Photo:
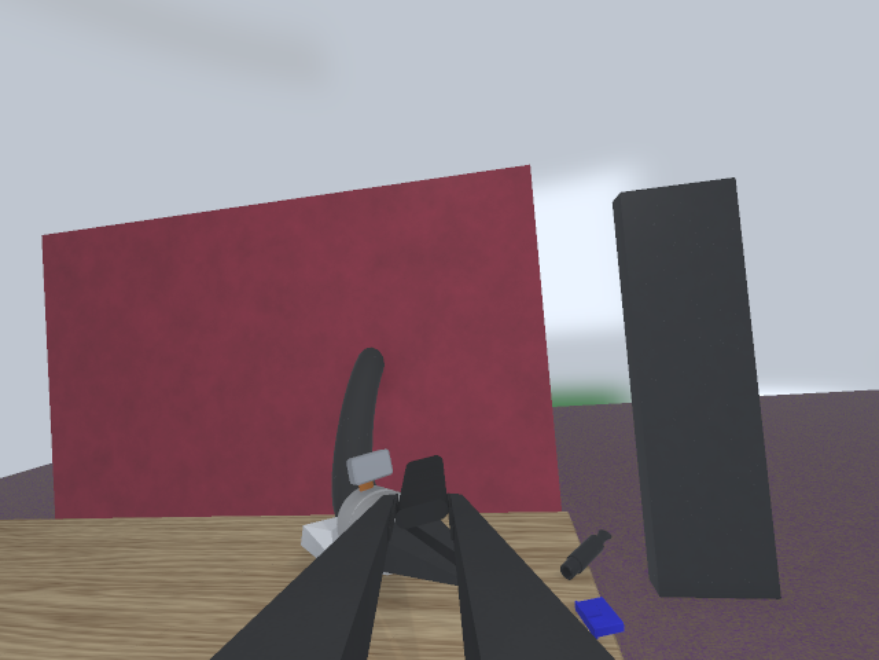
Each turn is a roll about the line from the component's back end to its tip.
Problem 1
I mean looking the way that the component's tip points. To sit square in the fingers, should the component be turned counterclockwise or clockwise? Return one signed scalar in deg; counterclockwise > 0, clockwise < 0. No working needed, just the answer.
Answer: -14
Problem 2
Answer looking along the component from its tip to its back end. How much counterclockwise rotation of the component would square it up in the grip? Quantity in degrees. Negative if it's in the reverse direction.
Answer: +14
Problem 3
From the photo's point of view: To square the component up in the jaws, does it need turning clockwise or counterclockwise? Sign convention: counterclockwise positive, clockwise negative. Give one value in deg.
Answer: -14
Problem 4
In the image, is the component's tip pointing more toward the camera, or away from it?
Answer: away
